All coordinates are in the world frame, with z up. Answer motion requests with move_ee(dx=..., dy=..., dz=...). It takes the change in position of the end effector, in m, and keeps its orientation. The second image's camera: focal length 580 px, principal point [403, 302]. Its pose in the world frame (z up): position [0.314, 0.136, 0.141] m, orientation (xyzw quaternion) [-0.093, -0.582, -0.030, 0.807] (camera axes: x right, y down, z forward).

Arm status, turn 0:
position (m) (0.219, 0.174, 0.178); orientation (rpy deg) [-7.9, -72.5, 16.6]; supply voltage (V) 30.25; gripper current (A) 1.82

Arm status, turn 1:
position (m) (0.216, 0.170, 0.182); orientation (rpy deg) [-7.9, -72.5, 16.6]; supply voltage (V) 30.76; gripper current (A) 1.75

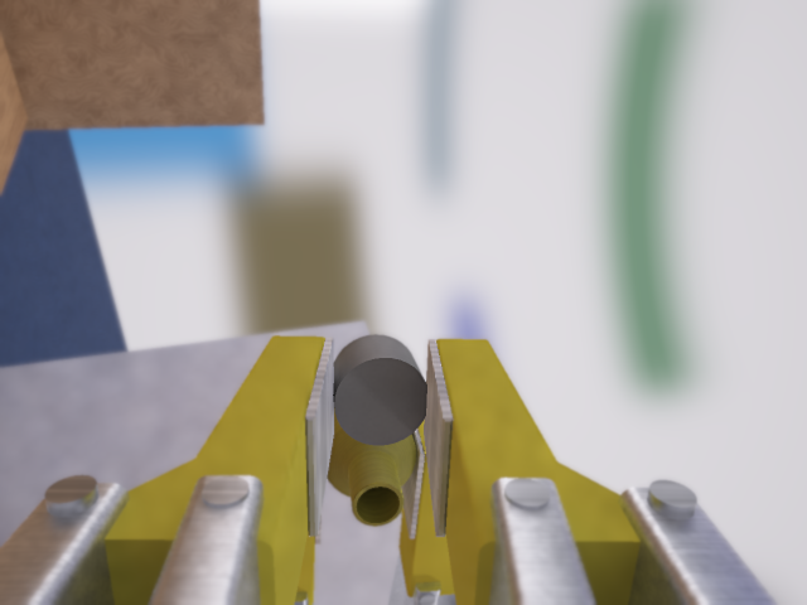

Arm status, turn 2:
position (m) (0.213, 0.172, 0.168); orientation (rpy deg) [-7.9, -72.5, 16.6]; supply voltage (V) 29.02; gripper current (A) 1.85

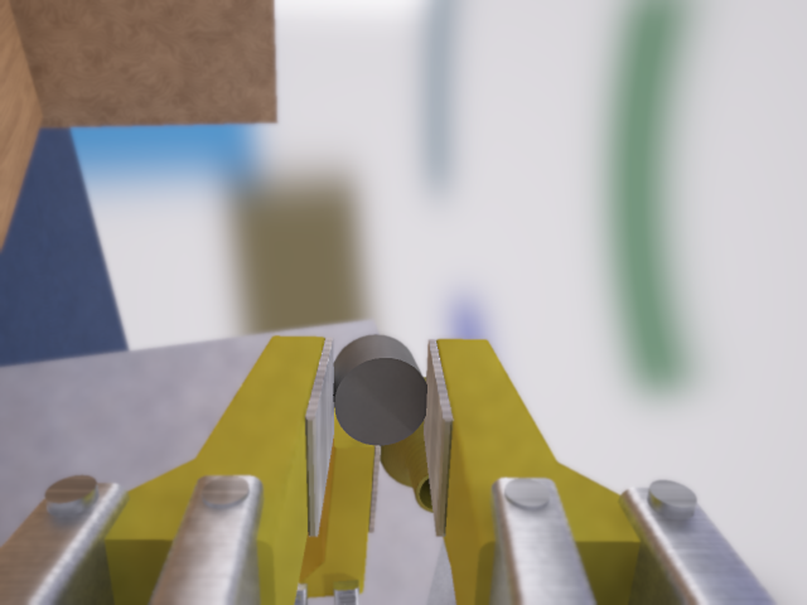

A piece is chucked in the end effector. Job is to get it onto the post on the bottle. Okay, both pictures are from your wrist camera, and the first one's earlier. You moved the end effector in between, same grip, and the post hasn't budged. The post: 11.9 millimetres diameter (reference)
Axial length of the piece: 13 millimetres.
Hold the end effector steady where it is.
move_ee(dx=0.000, dy=0.000, dz=0.000)
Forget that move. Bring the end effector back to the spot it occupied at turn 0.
move_ee(dx=0.006, dy=0.002, dz=0.010)
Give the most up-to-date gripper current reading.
1.85 A
